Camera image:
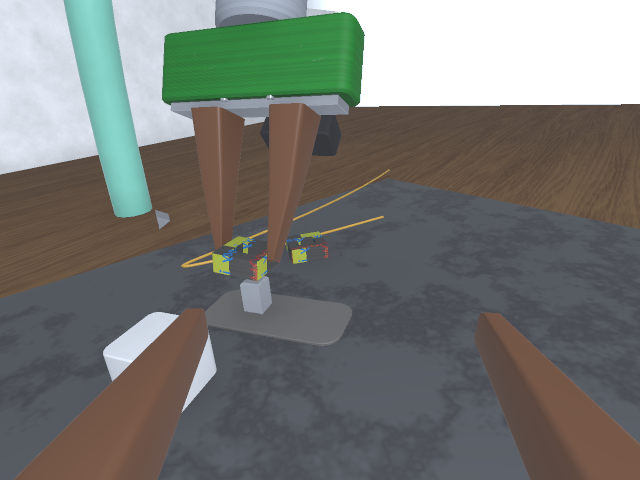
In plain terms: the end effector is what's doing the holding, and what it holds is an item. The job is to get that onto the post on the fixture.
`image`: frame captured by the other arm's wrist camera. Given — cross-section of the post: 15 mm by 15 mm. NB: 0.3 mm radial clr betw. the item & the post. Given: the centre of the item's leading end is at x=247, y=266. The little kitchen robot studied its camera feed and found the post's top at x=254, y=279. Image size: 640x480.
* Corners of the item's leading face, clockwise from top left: x=212, y=271, x=238, y=253, x=280, y=261, x=257, y=281
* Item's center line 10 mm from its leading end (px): x=247, y=253
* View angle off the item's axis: 65°
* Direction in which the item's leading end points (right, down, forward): [-0.04, 0.93, 0.37]

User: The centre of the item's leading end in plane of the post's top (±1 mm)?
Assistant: No
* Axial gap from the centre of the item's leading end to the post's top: 11 mm
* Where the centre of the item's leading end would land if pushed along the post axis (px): x=249, y=280
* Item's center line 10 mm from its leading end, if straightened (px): x=245, y=253

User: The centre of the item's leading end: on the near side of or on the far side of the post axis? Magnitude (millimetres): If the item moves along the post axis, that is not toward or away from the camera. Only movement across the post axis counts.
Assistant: Near side, 1 mm

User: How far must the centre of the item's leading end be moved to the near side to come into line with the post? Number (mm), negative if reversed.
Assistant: -1

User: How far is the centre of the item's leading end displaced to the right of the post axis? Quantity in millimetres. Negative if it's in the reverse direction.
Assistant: -3

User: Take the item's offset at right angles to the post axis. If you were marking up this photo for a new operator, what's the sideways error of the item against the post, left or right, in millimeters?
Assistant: Left, 3 mm

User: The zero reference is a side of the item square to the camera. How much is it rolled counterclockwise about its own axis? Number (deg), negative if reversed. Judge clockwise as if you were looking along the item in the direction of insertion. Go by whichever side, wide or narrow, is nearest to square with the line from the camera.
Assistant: -31

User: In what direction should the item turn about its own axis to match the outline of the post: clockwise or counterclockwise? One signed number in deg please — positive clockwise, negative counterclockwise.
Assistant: 0
